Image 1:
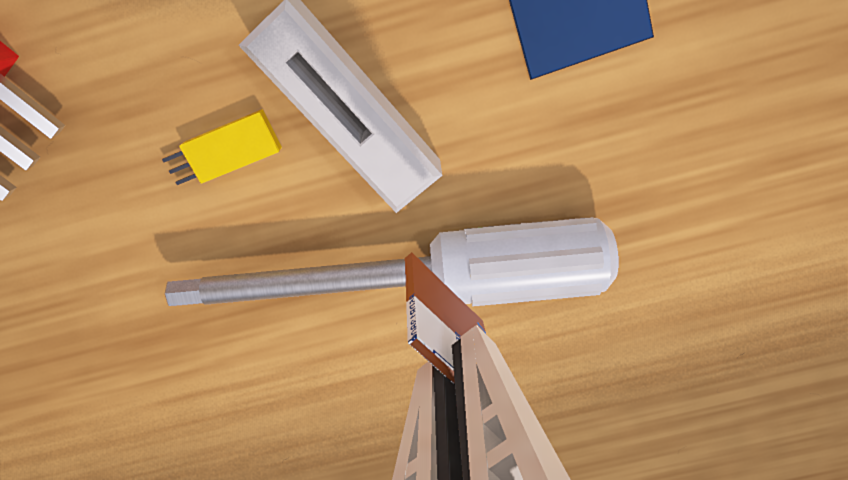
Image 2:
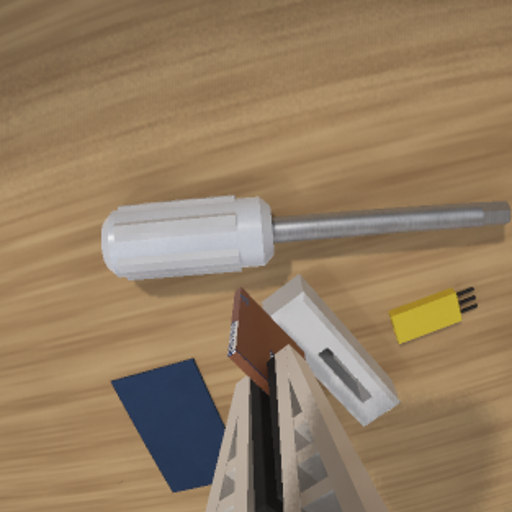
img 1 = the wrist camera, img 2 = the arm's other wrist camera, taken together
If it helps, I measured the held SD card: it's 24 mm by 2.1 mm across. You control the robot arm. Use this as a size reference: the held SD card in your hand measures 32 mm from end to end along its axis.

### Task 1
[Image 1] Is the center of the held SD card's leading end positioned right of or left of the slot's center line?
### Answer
right

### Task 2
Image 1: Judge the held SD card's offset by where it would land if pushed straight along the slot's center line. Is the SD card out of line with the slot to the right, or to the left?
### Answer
right

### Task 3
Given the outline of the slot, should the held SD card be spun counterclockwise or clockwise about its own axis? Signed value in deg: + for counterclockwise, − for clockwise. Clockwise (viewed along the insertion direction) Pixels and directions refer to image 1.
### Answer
-2

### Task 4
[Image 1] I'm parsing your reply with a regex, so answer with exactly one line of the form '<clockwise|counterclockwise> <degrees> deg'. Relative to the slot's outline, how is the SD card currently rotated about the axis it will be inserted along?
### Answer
counterclockwise 2 deg

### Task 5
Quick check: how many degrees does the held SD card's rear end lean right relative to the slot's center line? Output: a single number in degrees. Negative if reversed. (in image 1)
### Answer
2

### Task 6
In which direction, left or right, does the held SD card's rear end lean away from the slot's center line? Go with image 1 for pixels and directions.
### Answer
right

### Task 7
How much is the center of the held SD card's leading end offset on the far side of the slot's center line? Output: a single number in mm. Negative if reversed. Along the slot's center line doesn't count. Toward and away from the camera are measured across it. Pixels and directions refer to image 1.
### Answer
32.3

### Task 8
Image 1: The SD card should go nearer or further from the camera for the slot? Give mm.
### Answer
Nearer, 32.3 mm.
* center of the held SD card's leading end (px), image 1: [444, 289]
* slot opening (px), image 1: [329, 99]
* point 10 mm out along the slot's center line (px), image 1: [324, 108]
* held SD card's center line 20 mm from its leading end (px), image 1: [452, 341]
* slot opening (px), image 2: [346, 377]
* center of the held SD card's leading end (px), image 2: [270, 322]
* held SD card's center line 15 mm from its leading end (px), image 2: [271, 351]
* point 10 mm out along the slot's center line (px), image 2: [350, 394]
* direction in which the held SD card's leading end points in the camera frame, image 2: [0.03, -0.35, 0.94]
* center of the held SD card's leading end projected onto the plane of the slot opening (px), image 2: [266, 275]
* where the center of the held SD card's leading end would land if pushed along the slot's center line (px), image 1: [439, 235]
